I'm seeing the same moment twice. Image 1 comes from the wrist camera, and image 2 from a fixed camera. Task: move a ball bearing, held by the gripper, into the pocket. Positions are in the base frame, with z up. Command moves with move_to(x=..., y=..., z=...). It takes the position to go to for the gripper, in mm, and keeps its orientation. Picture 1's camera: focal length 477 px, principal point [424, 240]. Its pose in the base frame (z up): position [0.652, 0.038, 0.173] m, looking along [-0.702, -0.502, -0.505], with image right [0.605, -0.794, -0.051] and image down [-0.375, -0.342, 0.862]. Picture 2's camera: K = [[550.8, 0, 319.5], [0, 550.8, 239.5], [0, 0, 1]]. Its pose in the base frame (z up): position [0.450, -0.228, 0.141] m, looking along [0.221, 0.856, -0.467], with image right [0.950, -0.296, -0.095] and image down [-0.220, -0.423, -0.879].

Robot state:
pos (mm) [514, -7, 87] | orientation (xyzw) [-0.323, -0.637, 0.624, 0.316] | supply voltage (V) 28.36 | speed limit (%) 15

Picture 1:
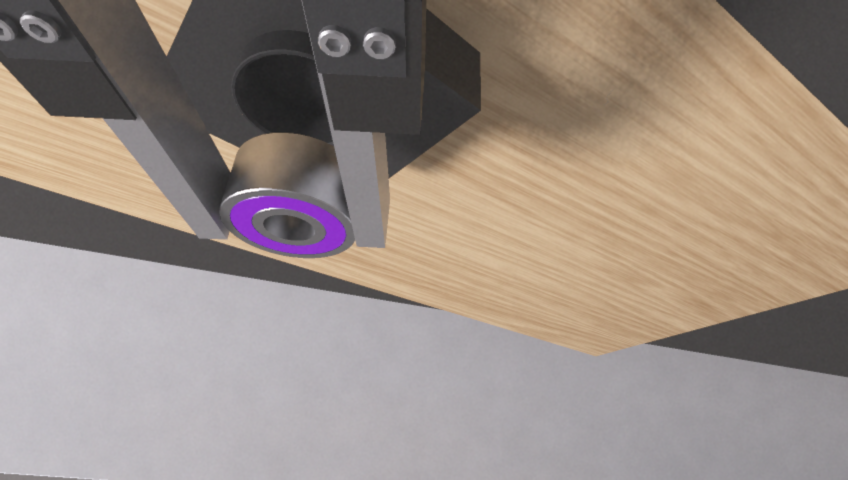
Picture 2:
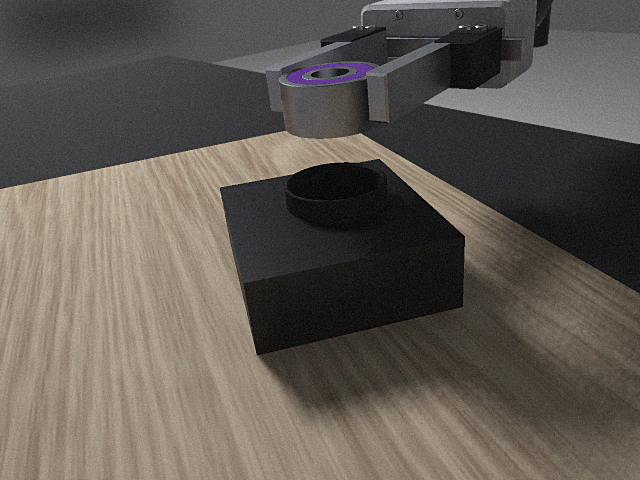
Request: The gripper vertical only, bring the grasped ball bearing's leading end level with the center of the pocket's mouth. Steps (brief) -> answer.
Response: Now at [514, -7, 87]
Move by [0, 0, -29]
x: 514 + 0 = 514
y: -7 + 0 = -7
z: 87 - 29 = 58
Answer: move_to(x=514, y=-7, z=58)

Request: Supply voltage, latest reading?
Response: 28.36 V
